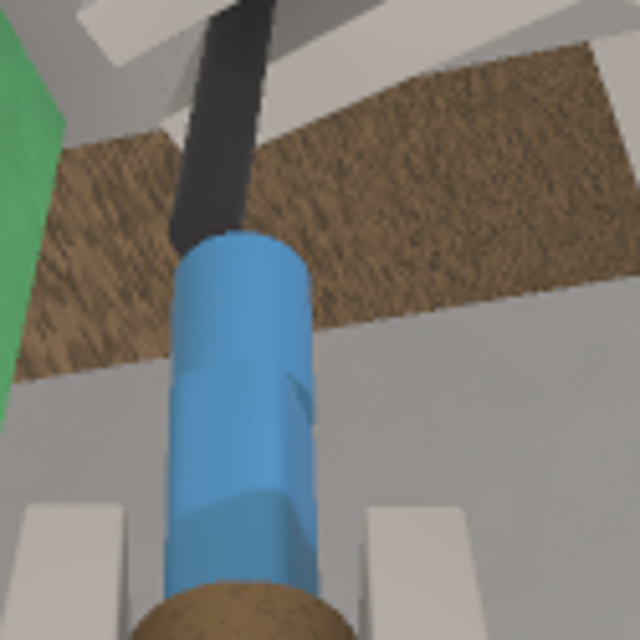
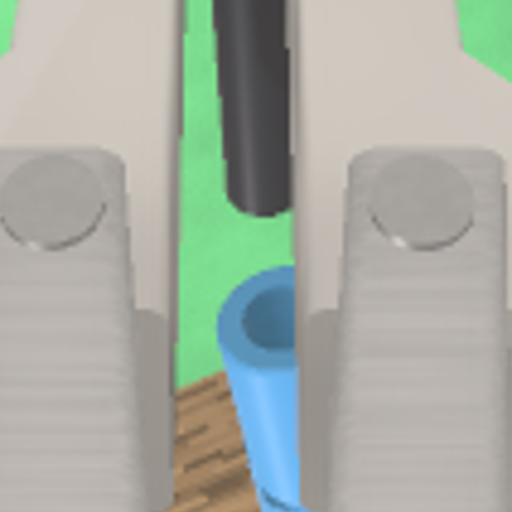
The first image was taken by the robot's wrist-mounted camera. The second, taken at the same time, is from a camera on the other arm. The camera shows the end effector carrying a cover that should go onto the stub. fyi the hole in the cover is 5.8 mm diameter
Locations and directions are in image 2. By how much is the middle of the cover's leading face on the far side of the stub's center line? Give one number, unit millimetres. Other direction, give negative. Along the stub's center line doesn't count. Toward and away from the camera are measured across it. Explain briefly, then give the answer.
Image 2: leading end at [283, 316], stub at [265, 186]
Image 1: leading end at [241, 283], stub at [204, 234]
Let g be the gap along the axis, d the offset away from image 2's camera, and s the offset to the right in image 2
s ≈ 0.7 mm
In image 2 it looks 8.6 mm out along the axis: 0.7 g - 0.71 d = 8.6
In image 1 it looks 3.0 mm out along the axis: 0.54 g + 0.57 d + 0.62 s = 3.0
Solving: g = 8.6 mm, d = -3.6 mm
So: -3.6
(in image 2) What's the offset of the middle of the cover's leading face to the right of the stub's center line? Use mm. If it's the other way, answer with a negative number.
+0.7
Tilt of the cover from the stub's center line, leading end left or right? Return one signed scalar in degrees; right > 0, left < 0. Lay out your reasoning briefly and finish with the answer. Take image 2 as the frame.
Leading end at [283, 316]
10 mm back along its center line: [308, 414]
If it were straight, that would be at [289, 415]
The difference has a component of 18.6 px right
At about 14.06 px/mm, that's 18.6 / 14.06 = 1.3 mm
Its tail end leans asin(1.3 / 10) = 7° that way, so its leading end points left
So: -7
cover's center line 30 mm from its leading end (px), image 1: [243, 595]
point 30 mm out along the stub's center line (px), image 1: [162, 484]
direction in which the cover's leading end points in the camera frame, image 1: [-0.01, -0.68, 0.74]
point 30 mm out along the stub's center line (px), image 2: [284, 479]
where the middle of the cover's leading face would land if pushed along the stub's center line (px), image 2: [278, 226]
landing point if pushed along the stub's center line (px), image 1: [250, 219]
